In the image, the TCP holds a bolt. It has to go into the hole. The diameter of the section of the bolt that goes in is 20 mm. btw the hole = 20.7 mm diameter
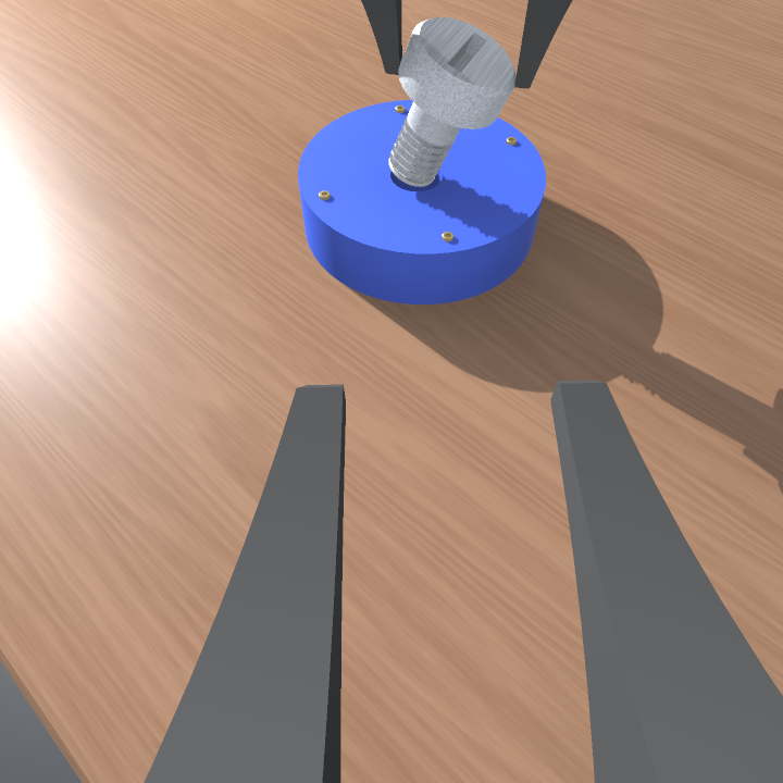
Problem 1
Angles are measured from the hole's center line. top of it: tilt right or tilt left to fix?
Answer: left

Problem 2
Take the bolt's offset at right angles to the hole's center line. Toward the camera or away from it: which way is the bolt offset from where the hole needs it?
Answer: Toward

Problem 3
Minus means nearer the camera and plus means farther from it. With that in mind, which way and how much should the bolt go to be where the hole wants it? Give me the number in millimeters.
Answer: +1 mm

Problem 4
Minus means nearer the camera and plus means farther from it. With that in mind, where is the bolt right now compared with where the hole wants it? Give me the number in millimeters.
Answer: -1 mm

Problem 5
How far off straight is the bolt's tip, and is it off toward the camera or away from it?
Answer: 4.0°, away from the camera

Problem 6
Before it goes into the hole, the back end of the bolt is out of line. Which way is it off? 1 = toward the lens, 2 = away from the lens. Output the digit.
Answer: 1

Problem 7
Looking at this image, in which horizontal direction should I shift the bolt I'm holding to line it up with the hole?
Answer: To the right.

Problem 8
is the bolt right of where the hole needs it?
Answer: no

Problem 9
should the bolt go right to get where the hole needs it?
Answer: yes
